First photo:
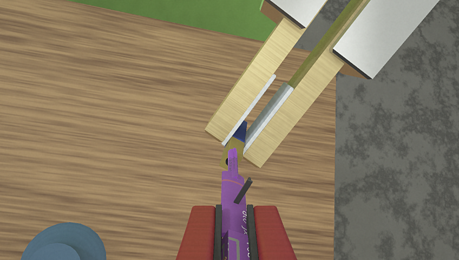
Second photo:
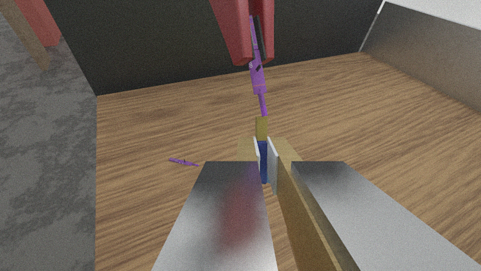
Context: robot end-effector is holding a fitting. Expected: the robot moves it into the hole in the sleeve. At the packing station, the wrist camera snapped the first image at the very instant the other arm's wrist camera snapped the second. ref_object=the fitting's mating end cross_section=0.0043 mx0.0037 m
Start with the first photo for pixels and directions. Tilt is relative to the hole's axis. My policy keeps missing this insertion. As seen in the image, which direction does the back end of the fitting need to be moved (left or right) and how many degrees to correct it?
Left, 8 degrees

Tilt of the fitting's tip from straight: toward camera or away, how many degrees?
Toward, 8°

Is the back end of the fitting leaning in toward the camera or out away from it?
away

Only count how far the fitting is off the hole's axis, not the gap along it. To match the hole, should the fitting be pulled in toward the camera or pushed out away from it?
Pushed out

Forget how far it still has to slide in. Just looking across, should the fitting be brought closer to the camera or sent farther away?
farther away

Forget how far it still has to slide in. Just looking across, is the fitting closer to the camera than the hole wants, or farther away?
closer
